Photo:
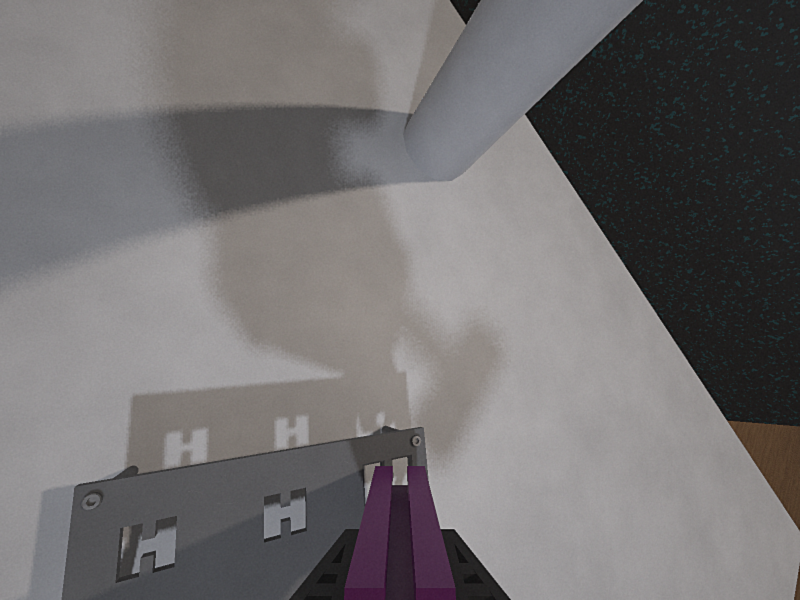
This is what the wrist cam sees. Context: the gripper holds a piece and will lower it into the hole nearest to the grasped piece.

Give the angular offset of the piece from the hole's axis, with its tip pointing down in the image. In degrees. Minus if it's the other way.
-2
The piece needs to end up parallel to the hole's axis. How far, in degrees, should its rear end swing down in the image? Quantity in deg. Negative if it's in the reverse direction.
-2
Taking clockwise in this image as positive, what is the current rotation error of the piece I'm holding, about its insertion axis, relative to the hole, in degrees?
+5°
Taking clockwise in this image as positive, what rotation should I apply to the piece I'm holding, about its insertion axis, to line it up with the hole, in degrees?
-5°
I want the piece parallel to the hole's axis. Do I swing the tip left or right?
left
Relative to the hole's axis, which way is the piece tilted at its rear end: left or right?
left
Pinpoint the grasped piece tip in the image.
[399, 492]
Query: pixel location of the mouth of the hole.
[389, 488]
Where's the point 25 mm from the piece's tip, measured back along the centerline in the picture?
[399, 517]
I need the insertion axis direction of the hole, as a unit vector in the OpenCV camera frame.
[-0.40, 0.22, 0.89]
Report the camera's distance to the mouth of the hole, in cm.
18.0 cm
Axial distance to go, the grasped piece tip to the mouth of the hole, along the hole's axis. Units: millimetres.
8.5 mm
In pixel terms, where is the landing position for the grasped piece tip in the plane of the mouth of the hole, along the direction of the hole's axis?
[392, 487]
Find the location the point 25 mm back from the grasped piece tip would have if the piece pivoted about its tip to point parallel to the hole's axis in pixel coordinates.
[426, 512]
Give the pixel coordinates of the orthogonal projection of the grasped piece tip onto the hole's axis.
[396, 494]
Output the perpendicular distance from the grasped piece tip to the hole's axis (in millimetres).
1.6
